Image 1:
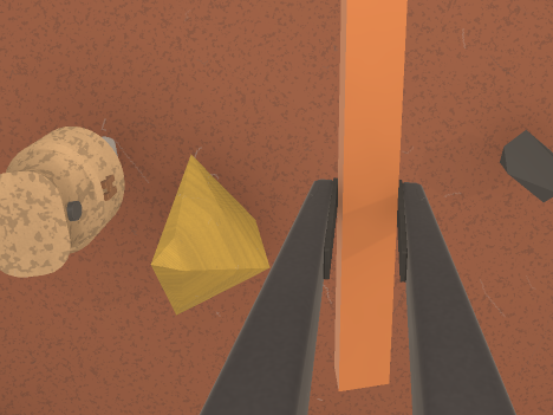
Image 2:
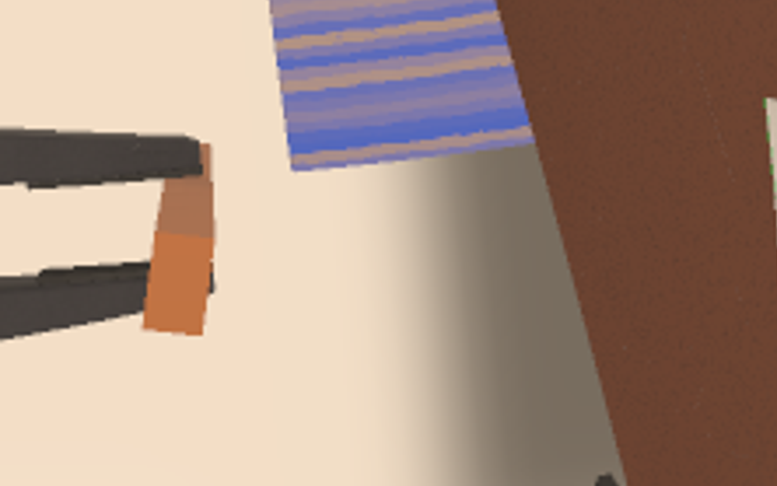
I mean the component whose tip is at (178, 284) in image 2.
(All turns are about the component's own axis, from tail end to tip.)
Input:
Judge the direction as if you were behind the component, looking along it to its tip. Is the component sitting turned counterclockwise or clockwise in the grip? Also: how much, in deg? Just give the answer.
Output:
Counterclockwise, 13°
